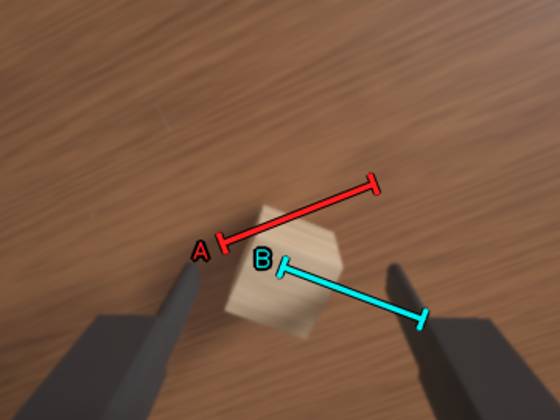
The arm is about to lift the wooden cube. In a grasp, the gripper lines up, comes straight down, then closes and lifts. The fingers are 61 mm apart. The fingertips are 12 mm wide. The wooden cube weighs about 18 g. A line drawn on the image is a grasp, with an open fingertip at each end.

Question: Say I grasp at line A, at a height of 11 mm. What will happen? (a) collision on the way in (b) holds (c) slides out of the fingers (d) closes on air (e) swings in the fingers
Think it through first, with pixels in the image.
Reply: Open fingertips: [222, 243] and [373, 184]
Way in: clear.
The fingers overlap it by 19 mm from their tips.
They meet a corner or a slope.
That's too steep for friction to hold.
Answer: c
